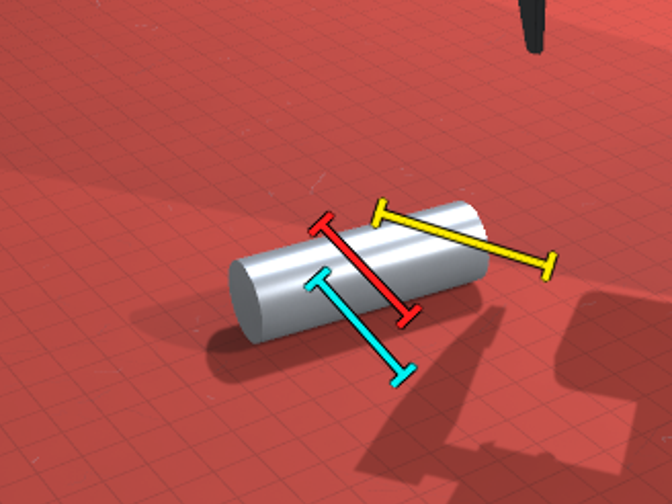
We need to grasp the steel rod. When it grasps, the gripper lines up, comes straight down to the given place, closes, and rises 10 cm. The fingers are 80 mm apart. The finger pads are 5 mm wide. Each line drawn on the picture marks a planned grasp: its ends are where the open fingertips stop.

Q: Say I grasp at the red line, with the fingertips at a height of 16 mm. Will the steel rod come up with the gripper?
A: Yes
